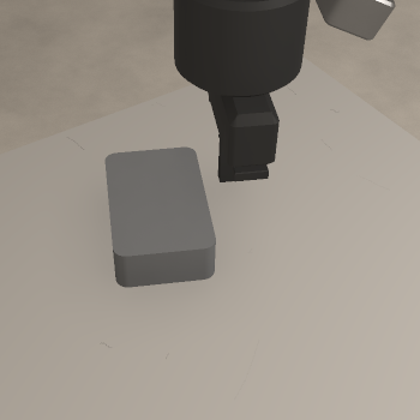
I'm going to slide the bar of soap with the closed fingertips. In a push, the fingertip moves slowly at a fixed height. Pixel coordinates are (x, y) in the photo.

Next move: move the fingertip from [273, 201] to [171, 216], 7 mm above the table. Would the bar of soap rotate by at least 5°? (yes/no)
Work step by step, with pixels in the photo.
In the photo, it goes mostly left.
The center of mass is at [157, 213]. Projected to the push's height, it's at [158, 219].
The push's line passes through the center of mass.
Pushing left, through the center of mass, slides it with almost no turn.
Answer: no
